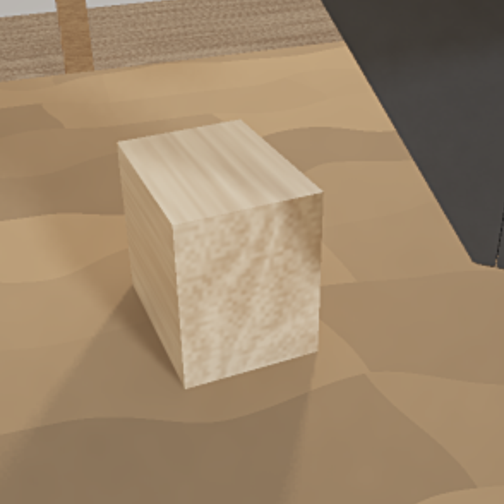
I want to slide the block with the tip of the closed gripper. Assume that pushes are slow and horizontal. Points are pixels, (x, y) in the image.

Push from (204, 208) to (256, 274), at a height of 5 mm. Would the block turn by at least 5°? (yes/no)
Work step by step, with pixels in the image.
In the image, it goes mostly down.
The center of mass is at (214, 244). Projected to the push's height, it's at (217, 298).
The push's line passes right of the center of mass.
Pushing down, right of the center of mass, turns it clockwise.
Answer: yes
